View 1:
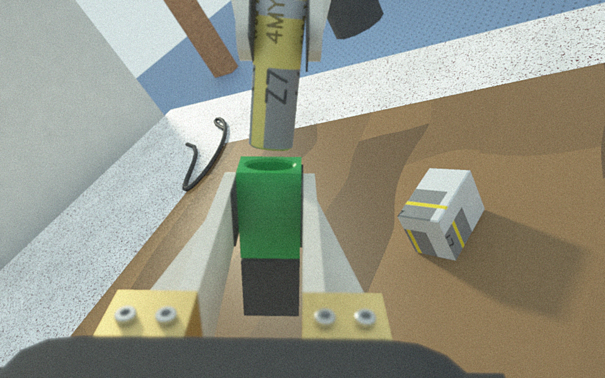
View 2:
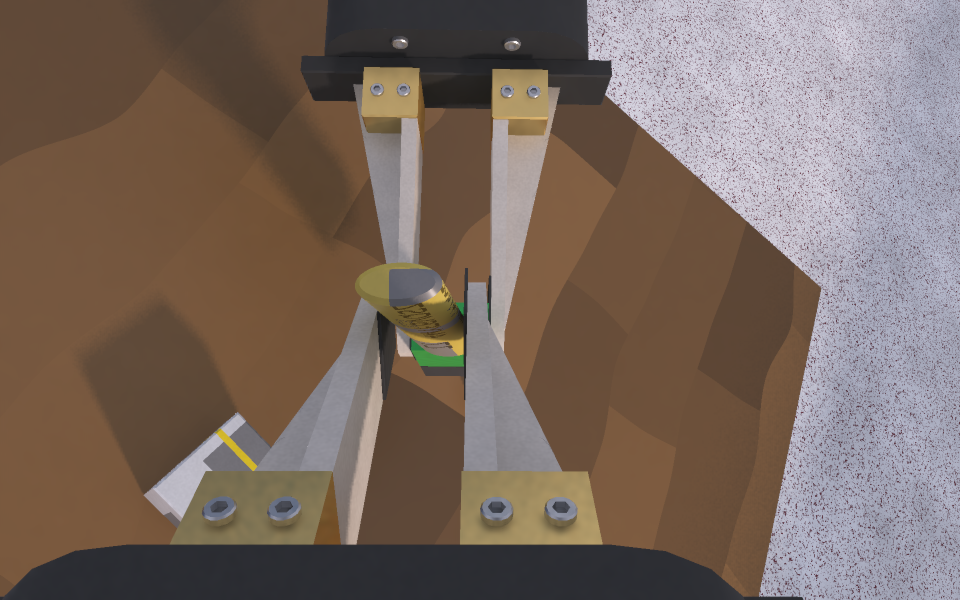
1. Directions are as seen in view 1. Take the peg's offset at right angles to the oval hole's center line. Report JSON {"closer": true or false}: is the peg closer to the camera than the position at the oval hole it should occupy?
{"closer": false}
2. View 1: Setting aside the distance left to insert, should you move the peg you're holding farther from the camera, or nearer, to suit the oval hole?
Nearer
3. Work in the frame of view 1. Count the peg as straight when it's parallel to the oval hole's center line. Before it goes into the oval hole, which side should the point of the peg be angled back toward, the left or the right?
It should be angled back toward the right.
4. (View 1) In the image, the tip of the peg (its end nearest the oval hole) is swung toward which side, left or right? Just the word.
left
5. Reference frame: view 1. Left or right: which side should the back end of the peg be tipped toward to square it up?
Left
